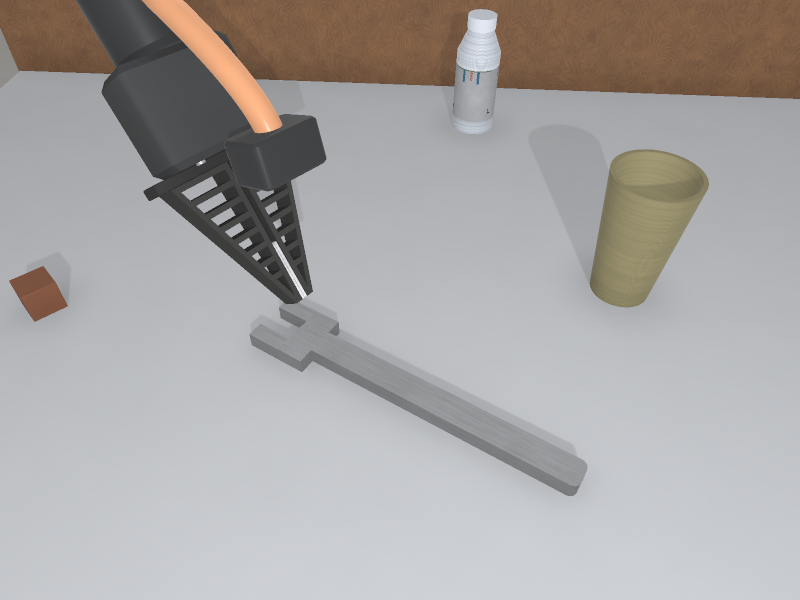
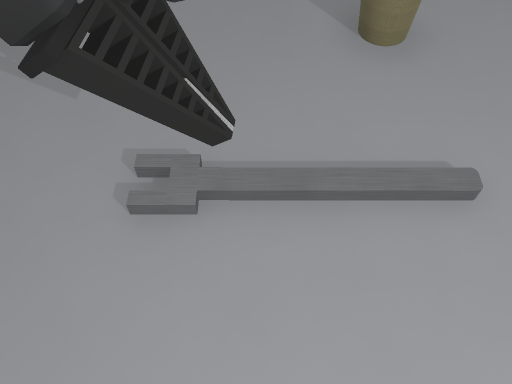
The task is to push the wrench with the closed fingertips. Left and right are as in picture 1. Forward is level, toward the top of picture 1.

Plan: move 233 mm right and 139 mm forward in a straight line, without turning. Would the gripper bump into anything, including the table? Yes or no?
Yes
